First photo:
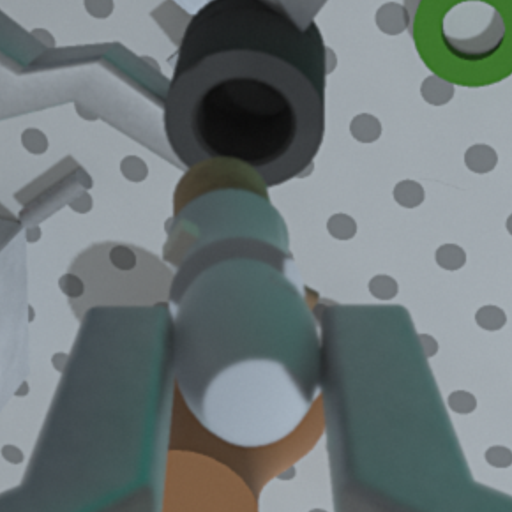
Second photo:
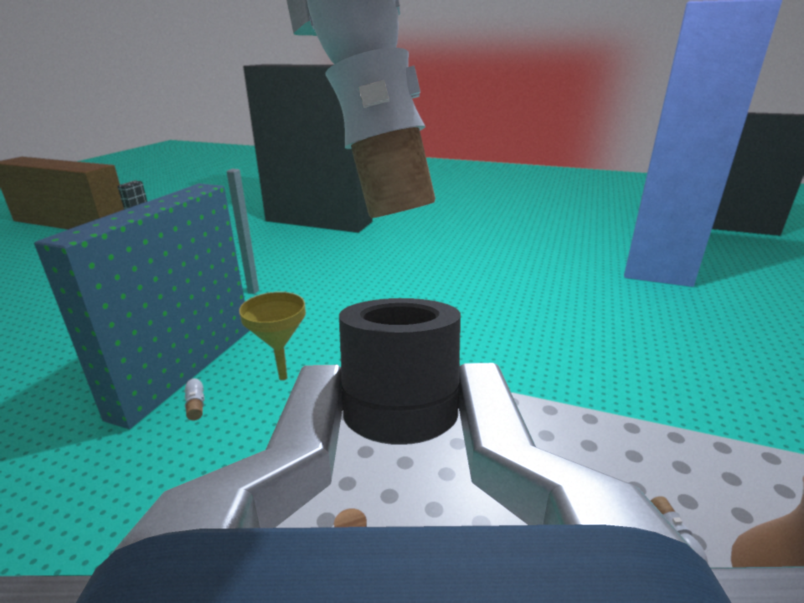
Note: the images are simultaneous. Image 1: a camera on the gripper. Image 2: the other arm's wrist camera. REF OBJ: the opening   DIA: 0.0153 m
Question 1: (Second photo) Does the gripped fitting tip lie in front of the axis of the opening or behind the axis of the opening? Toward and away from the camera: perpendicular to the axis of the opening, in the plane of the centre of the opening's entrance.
In front
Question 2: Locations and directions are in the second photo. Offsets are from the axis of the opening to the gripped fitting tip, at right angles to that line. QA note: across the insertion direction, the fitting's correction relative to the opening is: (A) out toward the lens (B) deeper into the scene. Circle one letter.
B
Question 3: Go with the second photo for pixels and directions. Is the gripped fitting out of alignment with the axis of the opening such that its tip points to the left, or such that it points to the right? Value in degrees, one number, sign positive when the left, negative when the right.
-14
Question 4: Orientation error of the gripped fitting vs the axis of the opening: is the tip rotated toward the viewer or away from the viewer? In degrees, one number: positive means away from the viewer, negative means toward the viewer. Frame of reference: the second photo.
-2
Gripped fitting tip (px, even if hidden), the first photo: [220, 199]
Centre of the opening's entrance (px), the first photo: [243, 123]
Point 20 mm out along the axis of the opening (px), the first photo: [233, 195]
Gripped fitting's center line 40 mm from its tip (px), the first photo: [247, 360]
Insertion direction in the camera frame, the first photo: [0.05, -0.55, 0.83]
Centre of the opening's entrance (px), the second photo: [399, 313]
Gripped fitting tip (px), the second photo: [402, 210]
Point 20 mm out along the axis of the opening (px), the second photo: [398, 216]
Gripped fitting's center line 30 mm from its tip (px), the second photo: [363, 47]
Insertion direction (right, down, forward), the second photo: [0.01, 0.97, 0.26]
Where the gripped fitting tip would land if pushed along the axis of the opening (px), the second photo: [403, 315]
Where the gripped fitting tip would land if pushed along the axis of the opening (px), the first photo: [232, 121]
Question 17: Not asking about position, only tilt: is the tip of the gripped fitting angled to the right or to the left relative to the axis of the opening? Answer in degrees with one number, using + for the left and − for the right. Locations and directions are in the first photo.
+8
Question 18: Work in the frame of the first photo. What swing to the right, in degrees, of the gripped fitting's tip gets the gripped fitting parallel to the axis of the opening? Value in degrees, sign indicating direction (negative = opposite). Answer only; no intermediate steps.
+8
